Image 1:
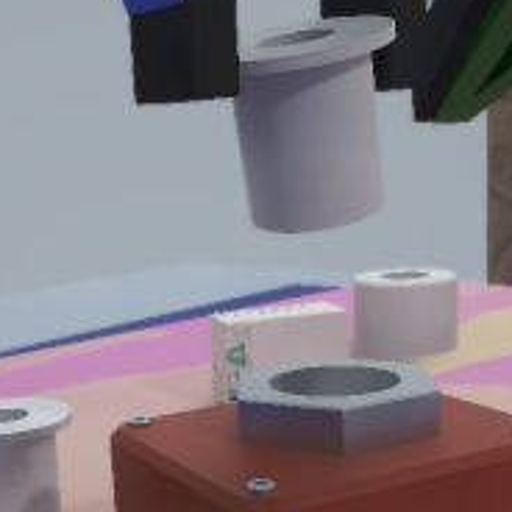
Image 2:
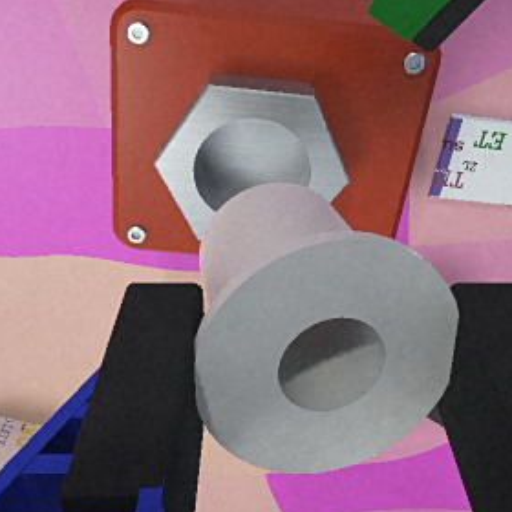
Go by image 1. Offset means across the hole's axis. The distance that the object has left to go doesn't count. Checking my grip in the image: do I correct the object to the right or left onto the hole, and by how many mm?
Right, 1.7 mm
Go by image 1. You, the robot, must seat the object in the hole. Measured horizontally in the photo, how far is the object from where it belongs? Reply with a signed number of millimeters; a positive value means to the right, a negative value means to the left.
-1.7 mm
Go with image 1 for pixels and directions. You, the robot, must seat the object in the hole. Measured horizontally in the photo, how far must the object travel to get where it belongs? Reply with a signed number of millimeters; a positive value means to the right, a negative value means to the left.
+1.7 mm
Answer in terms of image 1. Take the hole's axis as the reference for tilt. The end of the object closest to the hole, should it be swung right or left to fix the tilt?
It should be swung left.
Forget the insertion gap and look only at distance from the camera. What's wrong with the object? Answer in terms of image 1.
Too close to the camera.
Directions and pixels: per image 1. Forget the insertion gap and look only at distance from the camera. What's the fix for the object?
Move it away from the camera.
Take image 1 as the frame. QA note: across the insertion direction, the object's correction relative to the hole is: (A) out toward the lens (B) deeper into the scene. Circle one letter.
B
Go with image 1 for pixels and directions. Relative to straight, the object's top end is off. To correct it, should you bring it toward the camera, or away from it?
away
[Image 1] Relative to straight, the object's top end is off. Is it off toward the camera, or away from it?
toward
